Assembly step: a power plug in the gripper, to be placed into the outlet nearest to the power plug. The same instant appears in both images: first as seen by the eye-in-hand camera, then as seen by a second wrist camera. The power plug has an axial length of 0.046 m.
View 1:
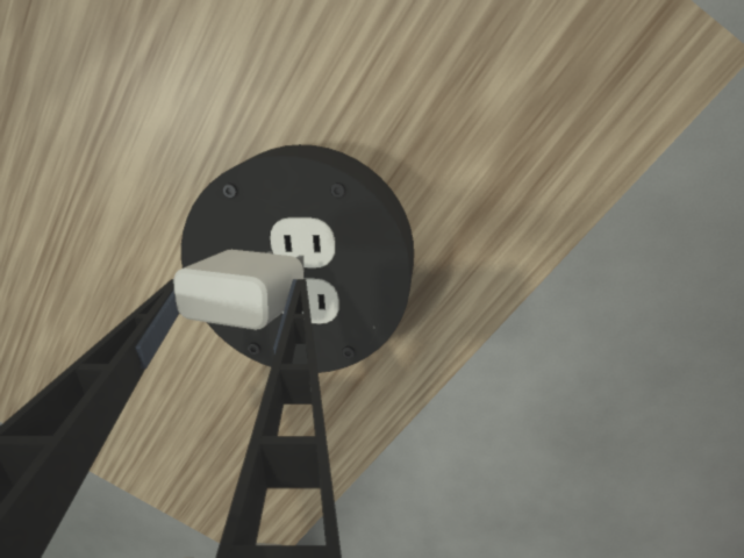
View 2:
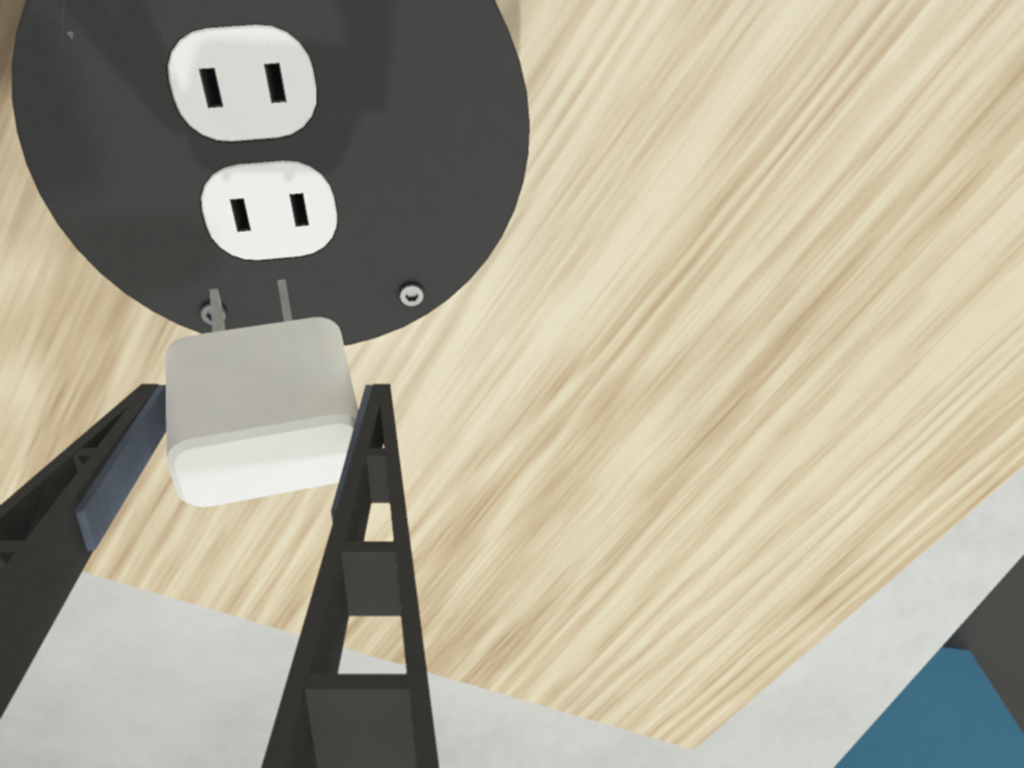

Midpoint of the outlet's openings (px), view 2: [270, 212]
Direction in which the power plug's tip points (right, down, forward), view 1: [0.27, -0.28, 0.92]
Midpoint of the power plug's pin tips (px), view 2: [250, 296]
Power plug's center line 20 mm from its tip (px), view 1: [260, 275]
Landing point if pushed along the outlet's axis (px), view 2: [263, 228]
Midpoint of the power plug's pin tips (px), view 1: [286, 261]

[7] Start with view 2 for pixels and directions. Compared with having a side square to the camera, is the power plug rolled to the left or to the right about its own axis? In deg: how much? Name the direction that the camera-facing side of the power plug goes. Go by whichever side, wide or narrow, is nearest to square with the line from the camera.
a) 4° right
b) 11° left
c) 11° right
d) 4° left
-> d

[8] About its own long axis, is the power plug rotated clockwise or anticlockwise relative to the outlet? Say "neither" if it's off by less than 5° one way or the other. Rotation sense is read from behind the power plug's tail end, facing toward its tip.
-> neither

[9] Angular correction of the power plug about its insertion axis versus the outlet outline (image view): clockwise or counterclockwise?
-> counterclockwise
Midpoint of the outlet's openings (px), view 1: [302, 243]

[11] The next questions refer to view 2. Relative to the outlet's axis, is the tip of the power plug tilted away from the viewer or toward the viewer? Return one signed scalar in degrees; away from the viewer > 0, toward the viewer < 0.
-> -4

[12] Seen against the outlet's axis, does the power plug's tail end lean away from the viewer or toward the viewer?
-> Away

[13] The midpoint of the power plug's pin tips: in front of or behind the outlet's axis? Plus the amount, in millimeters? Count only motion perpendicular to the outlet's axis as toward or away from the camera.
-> Behind, 4 mm

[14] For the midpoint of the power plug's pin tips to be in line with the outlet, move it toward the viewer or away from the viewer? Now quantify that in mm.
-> Toward, 4 mm
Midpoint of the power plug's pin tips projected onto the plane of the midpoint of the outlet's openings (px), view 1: [306, 235]
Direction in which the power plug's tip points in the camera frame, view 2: [-0.27, -0.66, 0.70]
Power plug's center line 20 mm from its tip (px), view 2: [258, 362]
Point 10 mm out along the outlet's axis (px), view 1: [296, 251]

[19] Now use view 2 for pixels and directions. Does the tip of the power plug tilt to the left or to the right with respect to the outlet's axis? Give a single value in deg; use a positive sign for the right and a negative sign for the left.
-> -10

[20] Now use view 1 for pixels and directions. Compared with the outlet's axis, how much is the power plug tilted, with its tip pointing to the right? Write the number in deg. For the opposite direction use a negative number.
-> +8

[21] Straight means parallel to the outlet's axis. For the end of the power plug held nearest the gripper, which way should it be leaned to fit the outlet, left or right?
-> right
